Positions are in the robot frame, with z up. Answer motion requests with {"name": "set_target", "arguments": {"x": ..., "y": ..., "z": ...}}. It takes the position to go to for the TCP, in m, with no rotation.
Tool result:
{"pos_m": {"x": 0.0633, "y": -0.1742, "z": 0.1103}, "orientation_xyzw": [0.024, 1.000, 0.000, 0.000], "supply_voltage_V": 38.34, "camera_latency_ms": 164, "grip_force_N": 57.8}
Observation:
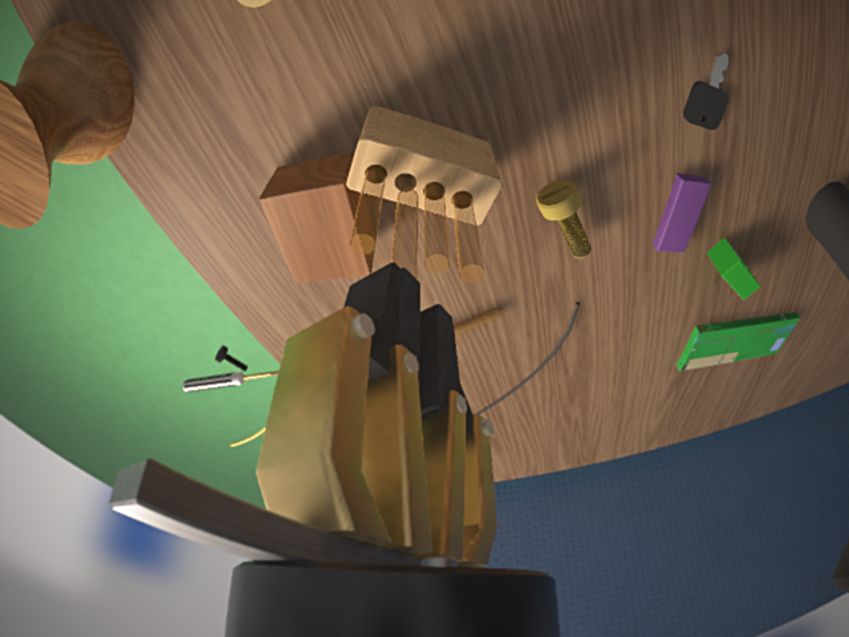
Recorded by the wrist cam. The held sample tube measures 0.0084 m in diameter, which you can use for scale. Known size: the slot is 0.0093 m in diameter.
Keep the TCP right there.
{"name": "set_target", "arguments": {"x": 0.0633, "y": -0.1742, "z": 0.1103}}

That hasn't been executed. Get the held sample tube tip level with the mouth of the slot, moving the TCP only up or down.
{"name": "set_target", "arguments": {"x": 0.0633, "y": -0.1742, "z": 0.1086}}
